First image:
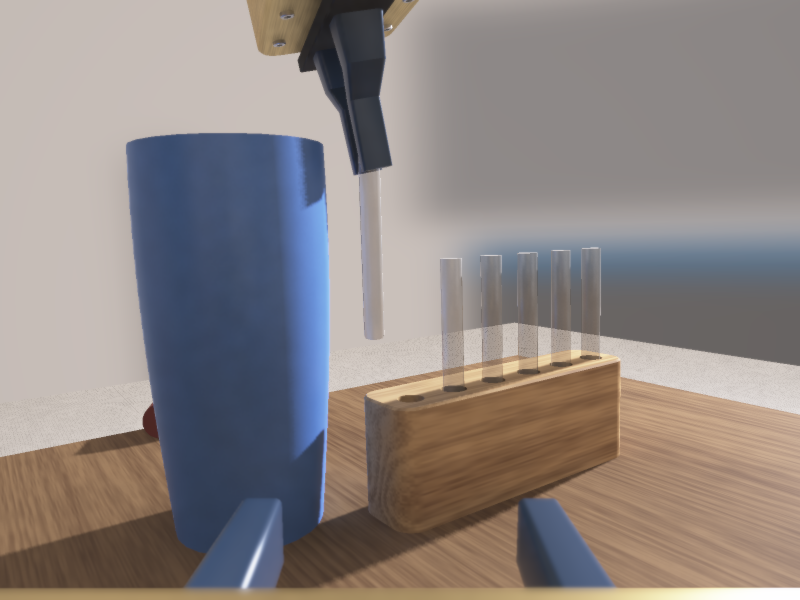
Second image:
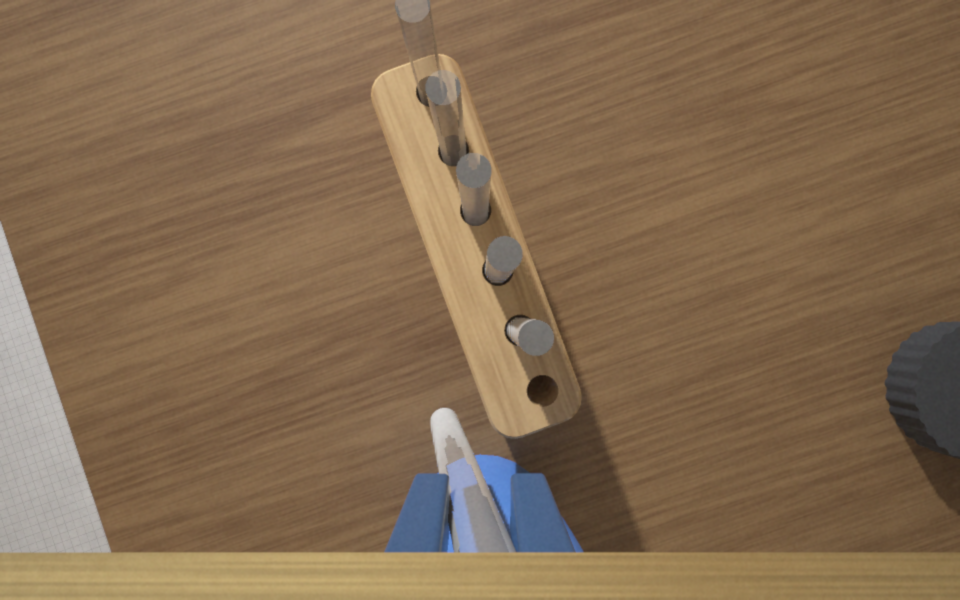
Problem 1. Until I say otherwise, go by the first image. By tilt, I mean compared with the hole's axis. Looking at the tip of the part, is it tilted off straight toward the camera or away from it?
Away

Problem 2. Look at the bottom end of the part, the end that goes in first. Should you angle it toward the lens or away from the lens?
toward

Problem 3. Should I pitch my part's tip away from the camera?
No.

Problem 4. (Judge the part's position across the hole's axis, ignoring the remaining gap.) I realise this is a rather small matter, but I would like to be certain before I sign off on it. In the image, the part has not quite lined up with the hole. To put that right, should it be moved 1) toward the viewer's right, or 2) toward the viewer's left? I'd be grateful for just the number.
1

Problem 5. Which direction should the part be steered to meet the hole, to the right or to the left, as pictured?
It should be steered to the right.

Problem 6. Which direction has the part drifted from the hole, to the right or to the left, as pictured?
It has drifted to the left.

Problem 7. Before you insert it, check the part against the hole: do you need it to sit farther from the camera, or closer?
Closer
